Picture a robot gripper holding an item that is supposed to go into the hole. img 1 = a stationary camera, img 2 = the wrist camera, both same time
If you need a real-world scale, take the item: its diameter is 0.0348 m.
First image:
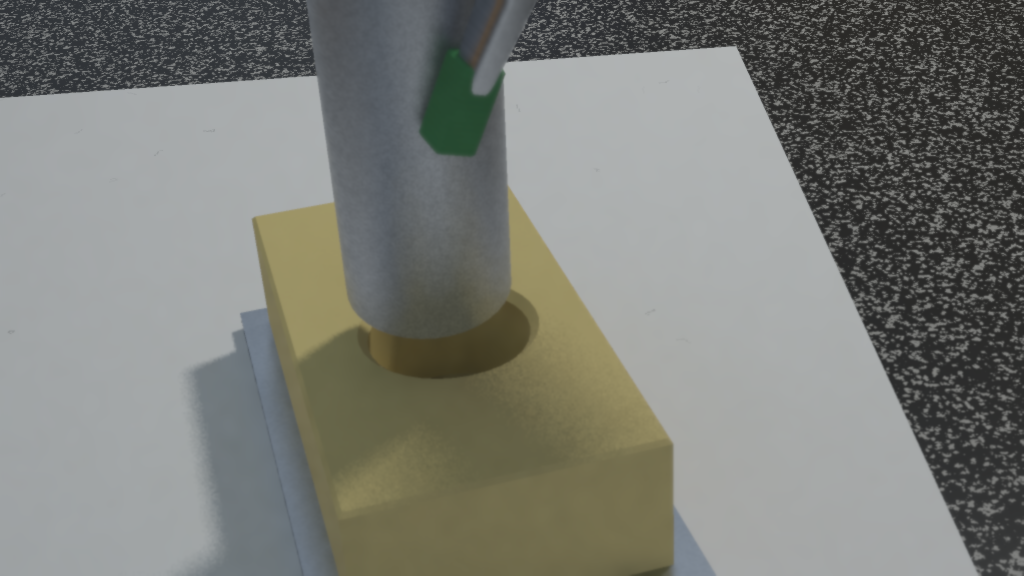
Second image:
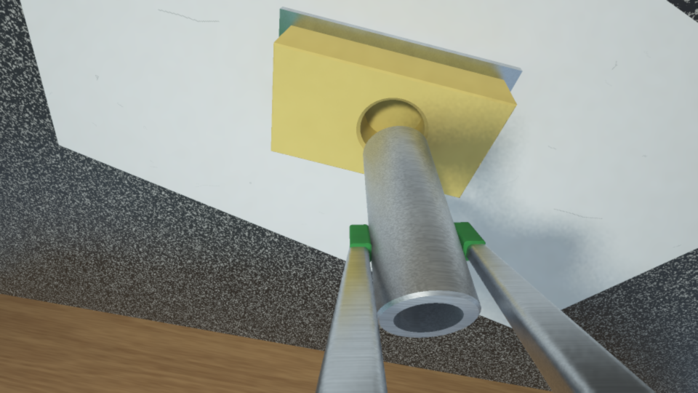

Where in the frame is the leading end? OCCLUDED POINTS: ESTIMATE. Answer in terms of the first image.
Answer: (429, 282)

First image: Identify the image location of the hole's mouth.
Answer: (448, 326)

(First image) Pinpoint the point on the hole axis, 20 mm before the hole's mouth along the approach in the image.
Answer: (440, 247)

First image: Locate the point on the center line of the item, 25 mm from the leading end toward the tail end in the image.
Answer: (420, 187)

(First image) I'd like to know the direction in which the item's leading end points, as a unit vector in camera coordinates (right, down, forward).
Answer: [0.03, 0.75, 0.66]

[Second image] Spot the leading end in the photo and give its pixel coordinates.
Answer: (395, 154)

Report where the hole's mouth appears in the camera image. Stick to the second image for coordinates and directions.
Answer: (391, 131)

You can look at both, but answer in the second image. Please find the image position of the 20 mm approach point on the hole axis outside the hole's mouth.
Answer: (389, 152)

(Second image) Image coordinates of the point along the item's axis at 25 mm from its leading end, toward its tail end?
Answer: (401, 186)

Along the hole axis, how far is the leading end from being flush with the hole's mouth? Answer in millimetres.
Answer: 14.4 mm

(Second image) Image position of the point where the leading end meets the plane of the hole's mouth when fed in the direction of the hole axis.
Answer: (396, 139)

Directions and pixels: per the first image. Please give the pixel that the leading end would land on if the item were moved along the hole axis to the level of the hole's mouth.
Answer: (434, 339)

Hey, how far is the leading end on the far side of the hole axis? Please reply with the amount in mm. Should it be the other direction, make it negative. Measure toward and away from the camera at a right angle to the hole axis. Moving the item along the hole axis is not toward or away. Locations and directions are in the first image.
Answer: -4.7

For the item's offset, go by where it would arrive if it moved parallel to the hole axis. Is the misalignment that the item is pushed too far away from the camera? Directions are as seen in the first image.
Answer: No

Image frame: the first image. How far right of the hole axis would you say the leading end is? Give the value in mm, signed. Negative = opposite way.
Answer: -3.2

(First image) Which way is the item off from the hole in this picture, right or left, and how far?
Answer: Left, 3.2 mm

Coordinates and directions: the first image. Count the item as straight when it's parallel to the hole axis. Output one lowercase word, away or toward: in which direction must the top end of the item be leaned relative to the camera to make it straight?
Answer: away

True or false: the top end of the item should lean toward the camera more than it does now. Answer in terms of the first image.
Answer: False

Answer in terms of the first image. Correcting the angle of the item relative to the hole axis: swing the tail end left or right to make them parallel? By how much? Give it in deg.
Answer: 0.7° left

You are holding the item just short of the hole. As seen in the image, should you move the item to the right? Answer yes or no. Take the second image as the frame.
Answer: No
